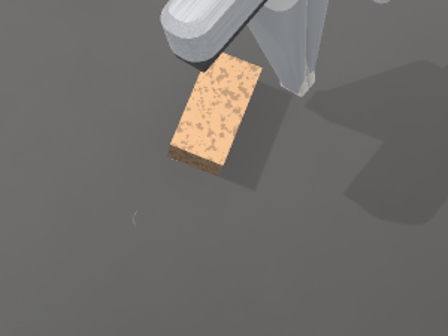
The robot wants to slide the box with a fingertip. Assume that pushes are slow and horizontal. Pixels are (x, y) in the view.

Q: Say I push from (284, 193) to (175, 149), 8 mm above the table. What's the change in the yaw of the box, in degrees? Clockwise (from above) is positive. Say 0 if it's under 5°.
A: 58

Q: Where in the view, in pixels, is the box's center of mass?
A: (214, 113)

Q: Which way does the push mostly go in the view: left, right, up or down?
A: left
